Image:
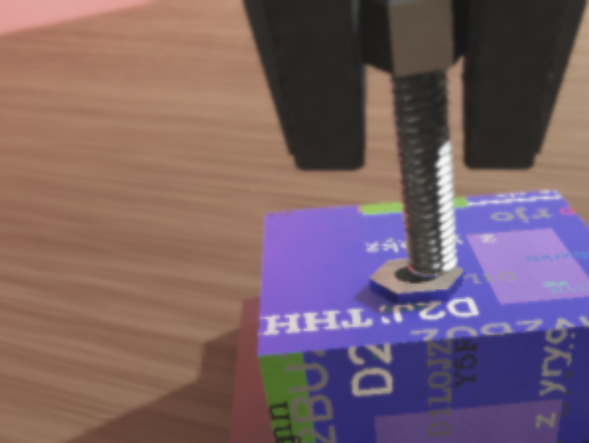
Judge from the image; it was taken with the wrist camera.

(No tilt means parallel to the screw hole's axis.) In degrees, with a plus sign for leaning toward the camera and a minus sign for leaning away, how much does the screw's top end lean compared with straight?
+9°

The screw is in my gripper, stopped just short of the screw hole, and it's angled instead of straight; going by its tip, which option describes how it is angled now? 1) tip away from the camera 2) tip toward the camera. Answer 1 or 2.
1

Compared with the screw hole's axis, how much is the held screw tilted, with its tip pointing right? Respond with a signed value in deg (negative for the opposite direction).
3

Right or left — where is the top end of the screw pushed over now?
It is pushed over to the left.

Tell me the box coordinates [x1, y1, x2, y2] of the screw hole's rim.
[393, 264, 439, 283]

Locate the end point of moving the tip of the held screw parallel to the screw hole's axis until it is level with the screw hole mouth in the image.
x=432, y=327

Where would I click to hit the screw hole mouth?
x=416, y=273

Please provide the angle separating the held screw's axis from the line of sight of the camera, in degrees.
60

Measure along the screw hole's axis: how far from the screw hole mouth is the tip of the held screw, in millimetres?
7.8 mm

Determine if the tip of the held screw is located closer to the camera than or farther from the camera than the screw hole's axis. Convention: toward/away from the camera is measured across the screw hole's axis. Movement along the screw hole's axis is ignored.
Closer

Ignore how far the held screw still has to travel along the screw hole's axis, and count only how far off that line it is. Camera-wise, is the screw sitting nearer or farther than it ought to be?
nearer

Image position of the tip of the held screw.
x=431, y=264

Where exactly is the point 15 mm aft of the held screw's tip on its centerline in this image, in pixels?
x=422, y=125

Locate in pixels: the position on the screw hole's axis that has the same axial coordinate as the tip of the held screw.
x=415, y=215

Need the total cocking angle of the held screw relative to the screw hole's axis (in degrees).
10
